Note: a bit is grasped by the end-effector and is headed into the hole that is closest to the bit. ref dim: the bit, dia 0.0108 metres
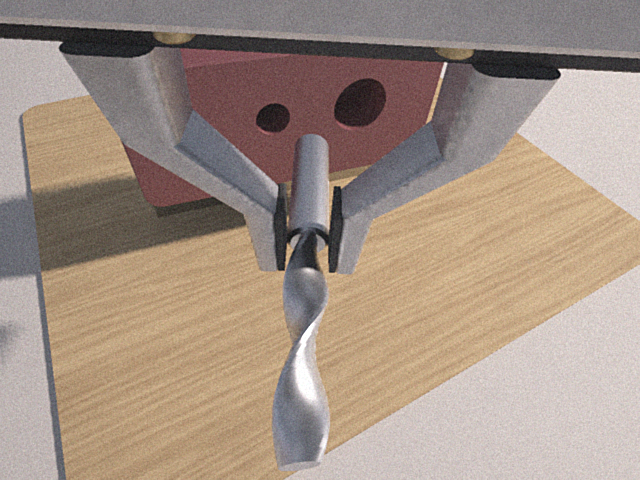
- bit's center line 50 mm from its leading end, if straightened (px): (378, 268)
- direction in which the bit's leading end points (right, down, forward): [0.01, -0.77, 0.64]
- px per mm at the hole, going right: 2.5

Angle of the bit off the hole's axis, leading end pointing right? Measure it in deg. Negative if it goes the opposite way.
19

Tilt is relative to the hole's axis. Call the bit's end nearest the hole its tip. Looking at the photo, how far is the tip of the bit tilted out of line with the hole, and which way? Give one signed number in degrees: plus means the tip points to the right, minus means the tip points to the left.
19°

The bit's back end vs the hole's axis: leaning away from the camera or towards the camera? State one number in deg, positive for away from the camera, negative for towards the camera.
-9

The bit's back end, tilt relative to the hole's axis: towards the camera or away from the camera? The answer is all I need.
towards
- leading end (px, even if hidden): (311, 146)
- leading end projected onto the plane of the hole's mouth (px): (280, 90)

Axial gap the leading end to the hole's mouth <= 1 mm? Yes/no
no

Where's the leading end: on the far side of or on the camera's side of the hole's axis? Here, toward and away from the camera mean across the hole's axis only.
camera's side

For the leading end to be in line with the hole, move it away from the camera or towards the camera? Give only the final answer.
away
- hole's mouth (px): (273, 119)
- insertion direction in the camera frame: [-0.34, -0.74, 0.59]
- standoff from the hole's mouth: 0.0351 m

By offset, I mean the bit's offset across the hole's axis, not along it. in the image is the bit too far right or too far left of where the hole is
too far right

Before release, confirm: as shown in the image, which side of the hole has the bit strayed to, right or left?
Right
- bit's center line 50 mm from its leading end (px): (306, 275)
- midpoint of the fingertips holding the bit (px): (307, 255)
